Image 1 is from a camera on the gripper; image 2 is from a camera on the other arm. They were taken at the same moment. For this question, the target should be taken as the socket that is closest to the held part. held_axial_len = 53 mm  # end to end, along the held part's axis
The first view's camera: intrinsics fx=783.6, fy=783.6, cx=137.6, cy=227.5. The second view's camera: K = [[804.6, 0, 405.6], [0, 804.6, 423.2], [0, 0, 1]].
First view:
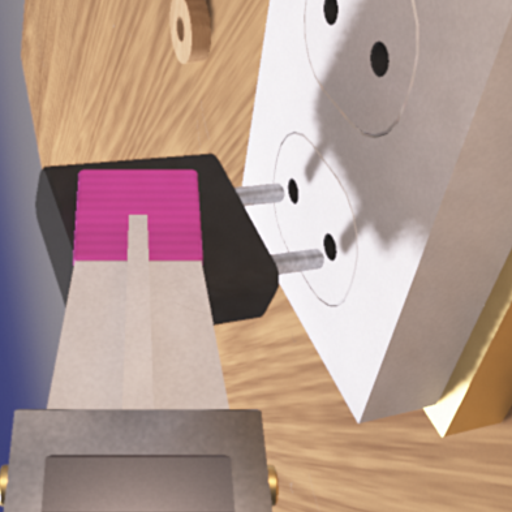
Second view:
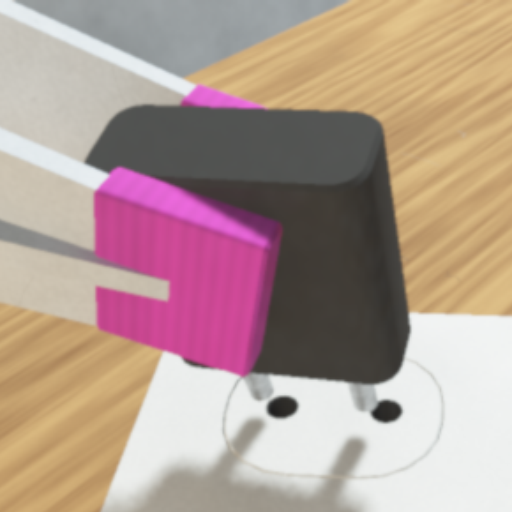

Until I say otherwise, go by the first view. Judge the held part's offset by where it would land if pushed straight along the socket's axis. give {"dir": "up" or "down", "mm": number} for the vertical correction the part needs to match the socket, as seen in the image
{"dir": "up", "mm": 1}

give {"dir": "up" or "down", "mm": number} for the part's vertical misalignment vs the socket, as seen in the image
{"dir": "down", "mm": 1}

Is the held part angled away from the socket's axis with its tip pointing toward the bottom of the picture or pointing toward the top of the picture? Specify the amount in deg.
2.5° down

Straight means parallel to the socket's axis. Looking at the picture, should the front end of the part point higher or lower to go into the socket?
higher

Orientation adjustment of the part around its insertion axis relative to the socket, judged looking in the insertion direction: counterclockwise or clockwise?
counterclockwise

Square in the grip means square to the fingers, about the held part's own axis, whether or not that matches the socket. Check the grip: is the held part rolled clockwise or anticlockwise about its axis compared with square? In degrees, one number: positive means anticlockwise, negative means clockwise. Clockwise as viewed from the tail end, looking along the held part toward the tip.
-1.2

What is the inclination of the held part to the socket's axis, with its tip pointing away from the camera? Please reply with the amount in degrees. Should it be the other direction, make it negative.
8.9

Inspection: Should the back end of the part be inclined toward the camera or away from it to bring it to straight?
The back end should be inclined 8.9° away from the camera.

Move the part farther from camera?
Yes

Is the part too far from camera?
No
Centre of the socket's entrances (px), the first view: [310, 218]
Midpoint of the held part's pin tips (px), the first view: [299, 224]
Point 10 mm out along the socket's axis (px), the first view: [268, 225]
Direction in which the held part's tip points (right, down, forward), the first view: [0.93, -0.10, 0.36]
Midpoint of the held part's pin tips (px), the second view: [313, 398]
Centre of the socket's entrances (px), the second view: [334, 409]
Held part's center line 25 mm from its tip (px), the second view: [281, 300]
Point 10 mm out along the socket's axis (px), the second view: [329, 369]
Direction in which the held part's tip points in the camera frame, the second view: [0.10, 0.57, 0.82]
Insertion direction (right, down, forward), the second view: [0.01, 0.67, 0.74]
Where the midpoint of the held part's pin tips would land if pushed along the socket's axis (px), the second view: [316, 415]
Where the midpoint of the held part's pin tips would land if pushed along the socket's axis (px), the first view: [318, 221]
